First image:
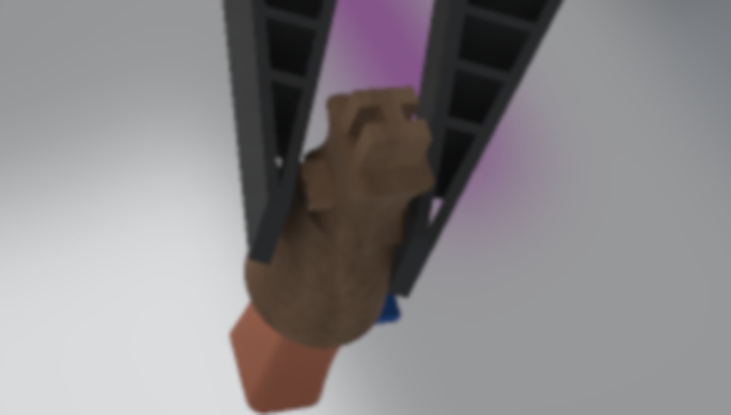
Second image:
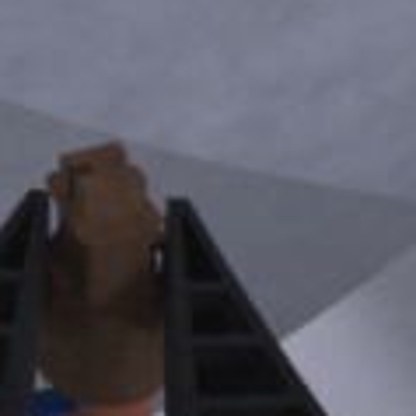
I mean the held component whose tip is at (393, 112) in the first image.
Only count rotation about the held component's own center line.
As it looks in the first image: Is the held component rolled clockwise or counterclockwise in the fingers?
counterclockwise
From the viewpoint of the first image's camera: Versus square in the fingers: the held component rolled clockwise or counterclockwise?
counterclockwise
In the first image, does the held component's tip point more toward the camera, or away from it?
toward
